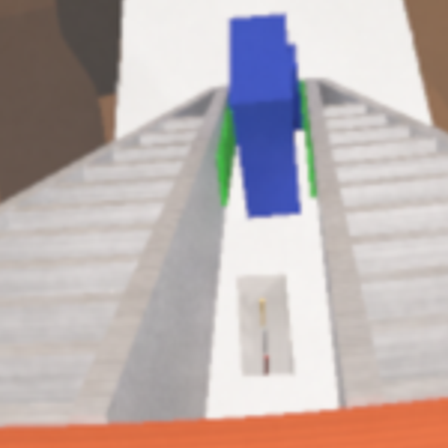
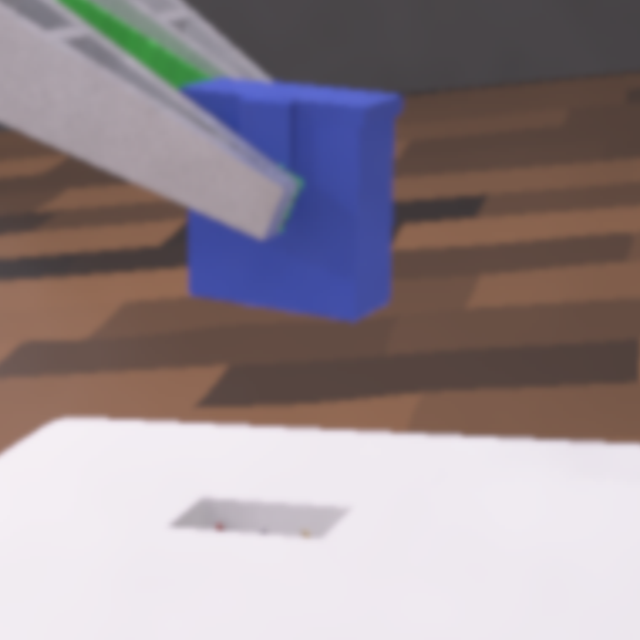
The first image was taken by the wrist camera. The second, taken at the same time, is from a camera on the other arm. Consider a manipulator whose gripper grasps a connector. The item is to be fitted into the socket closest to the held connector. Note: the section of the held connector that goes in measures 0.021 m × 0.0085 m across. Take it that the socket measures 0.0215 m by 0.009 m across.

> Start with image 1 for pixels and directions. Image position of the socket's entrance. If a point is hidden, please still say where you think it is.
(264, 323)

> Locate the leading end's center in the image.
(272, 173)

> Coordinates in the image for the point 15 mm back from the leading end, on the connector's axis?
(263, 100)

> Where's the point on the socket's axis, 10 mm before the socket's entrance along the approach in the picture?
(264, 290)

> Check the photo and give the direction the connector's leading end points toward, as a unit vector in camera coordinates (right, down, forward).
[0.05, 0.84, 0.53]

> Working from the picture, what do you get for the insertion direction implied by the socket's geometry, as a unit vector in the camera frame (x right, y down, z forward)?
[-0.04, 0.78, 0.63]

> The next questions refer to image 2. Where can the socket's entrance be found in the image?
(259, 517)

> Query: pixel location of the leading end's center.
(289, 300)

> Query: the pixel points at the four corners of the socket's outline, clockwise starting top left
(164, 527), (201, 496), (354, 507), (321, 539)

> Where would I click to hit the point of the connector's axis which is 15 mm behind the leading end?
(289, 168)

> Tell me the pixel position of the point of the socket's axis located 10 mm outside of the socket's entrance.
(246, 441)

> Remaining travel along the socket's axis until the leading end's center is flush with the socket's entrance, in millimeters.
28.5 mm

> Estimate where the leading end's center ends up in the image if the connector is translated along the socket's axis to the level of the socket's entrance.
(324, 529)

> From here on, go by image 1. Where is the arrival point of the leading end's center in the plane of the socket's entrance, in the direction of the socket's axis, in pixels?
(272, 278)

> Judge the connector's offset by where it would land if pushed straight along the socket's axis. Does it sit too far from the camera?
Yes.

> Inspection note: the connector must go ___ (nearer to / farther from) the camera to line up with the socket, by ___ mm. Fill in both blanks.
Nearer to, 10.0 mm

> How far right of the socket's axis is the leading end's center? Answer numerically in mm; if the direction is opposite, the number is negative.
1.4

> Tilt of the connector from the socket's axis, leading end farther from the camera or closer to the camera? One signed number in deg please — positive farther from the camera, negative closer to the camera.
-7.0

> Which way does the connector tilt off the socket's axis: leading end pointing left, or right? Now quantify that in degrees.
5.1° right
